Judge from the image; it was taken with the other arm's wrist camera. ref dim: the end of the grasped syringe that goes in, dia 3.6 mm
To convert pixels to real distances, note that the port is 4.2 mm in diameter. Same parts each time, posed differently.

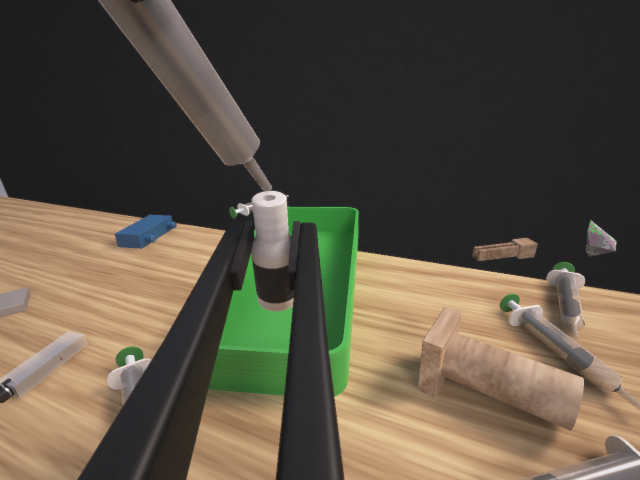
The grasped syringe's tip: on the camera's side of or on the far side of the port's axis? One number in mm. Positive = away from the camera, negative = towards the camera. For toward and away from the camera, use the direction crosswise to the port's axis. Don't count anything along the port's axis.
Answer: 0.0
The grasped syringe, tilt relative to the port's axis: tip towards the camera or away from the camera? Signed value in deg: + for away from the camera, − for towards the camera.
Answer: 13
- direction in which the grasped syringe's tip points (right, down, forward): [0.38, 0.59, 0.71]

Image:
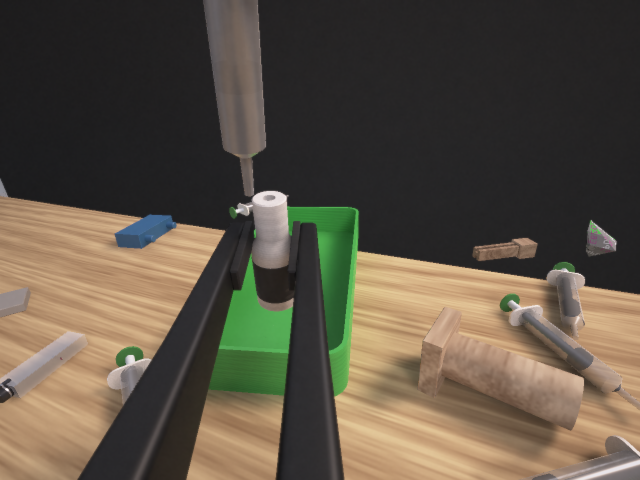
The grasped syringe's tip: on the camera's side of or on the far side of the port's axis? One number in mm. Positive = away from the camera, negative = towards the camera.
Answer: -0.6
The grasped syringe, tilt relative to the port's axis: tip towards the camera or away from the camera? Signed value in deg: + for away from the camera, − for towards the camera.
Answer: 4
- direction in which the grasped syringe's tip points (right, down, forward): [-0.04, 0.80, 0.59]

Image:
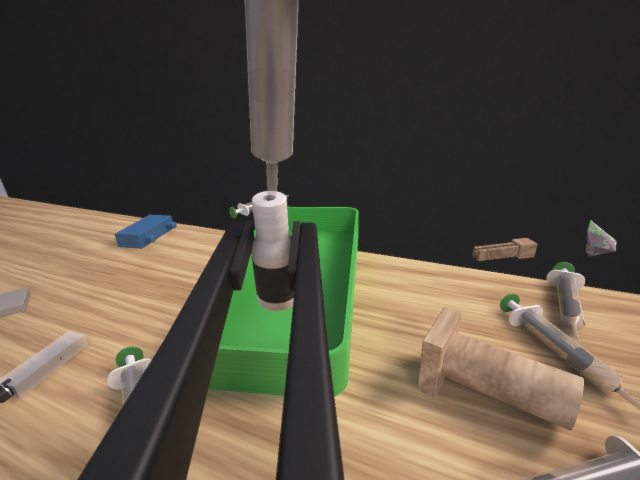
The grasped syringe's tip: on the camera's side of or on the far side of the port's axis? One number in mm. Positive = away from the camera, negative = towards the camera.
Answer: 0.0
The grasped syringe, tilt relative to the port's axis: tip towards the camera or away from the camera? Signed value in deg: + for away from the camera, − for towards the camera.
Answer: 7
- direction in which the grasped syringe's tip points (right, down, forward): [-0.09, 0.77, 0.63]

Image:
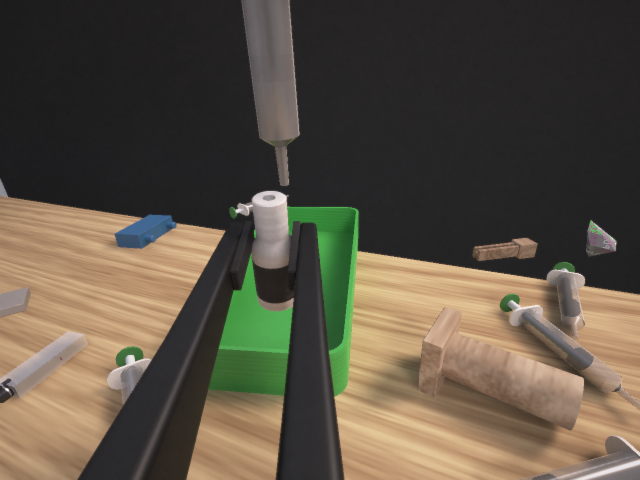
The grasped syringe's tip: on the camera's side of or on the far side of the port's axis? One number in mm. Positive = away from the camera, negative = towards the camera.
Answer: 2.7
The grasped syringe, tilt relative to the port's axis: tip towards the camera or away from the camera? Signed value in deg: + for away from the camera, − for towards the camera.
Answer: -4
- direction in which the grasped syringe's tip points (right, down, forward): [0.05, 0.87, 0.50]

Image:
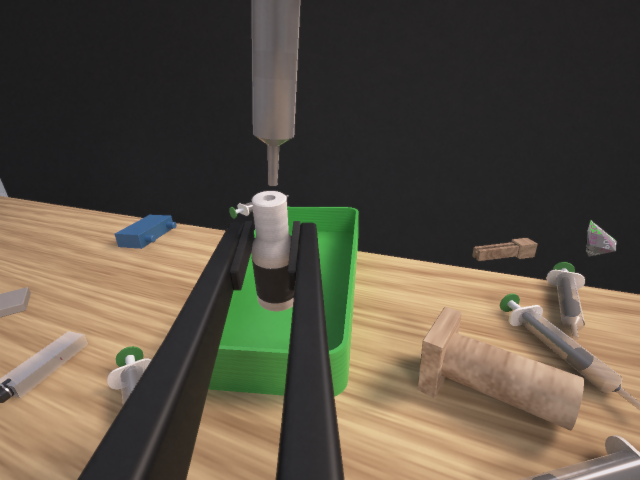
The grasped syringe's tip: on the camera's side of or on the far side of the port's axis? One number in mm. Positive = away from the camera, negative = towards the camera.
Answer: 0.7
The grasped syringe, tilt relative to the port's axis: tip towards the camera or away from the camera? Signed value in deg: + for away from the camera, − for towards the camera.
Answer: -3
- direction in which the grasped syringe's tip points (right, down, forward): [-0.08, 0.87, 0.49]

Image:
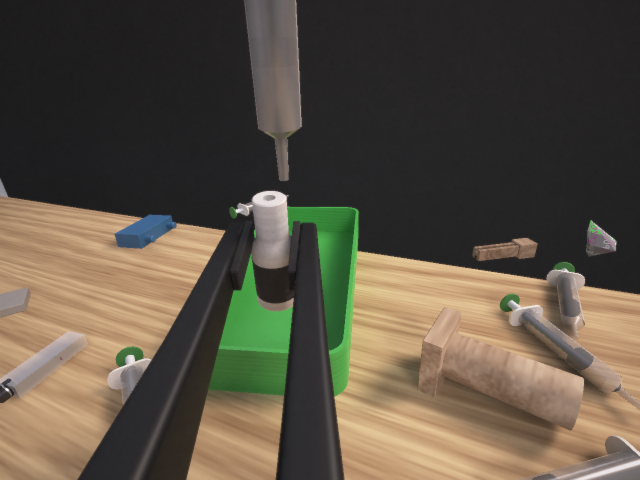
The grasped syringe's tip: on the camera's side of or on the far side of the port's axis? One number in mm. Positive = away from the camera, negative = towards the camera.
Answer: -3.5
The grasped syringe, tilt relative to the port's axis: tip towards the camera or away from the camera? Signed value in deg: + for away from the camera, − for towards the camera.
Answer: -1
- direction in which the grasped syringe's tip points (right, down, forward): [0.02, 0.84, 0.53]

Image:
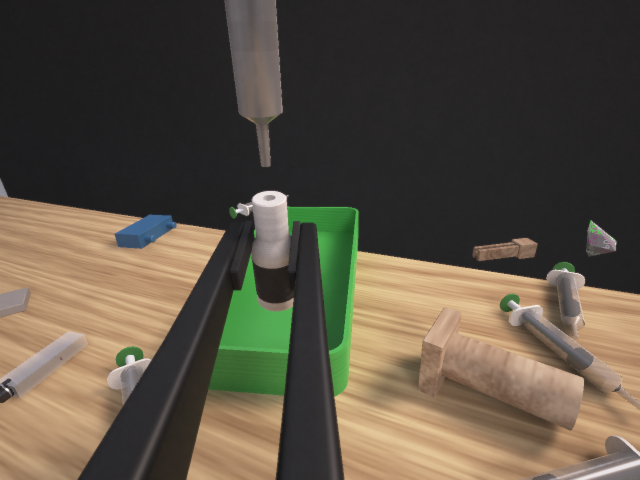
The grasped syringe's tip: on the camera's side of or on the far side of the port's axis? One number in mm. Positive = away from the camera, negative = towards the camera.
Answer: 0.0
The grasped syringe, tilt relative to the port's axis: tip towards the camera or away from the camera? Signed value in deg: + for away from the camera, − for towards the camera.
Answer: 0
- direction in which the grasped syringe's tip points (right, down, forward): [0.00, 0.84, 0.55]

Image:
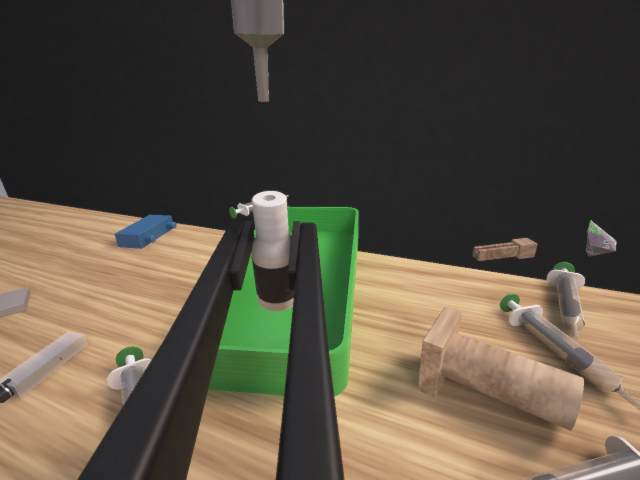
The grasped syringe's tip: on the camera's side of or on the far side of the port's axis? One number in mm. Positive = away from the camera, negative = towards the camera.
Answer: -2.2
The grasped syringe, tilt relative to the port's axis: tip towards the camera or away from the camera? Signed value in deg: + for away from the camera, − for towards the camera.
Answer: 0
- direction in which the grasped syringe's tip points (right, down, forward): [-0.02, 0.84, 0.54]
